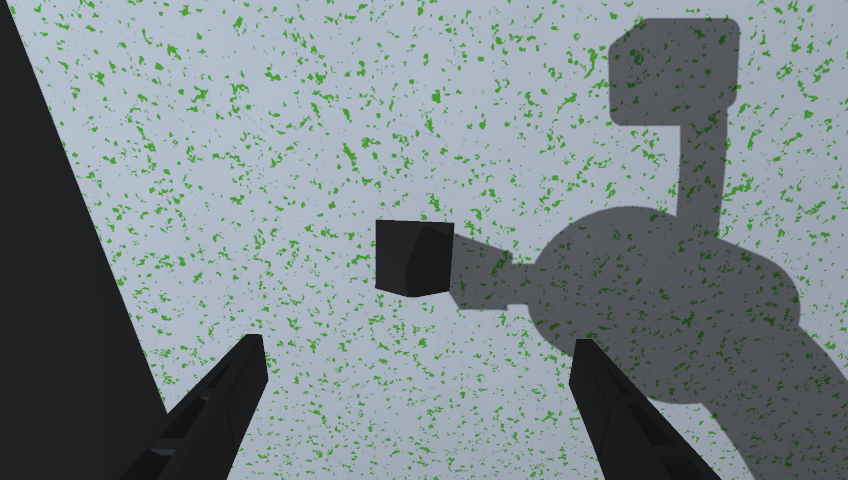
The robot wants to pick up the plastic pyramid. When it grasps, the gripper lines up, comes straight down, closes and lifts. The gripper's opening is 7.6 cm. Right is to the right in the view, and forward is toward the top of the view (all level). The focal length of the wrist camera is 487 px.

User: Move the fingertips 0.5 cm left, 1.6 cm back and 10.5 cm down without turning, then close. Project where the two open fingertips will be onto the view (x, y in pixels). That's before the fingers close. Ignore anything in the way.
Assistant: [328, 241] and [493, 244]

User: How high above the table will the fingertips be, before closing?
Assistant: 2.3 cm

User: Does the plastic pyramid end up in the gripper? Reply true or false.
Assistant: false

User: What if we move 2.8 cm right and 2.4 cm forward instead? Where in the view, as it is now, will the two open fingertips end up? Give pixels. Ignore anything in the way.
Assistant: [374, 273] and [706, 278]
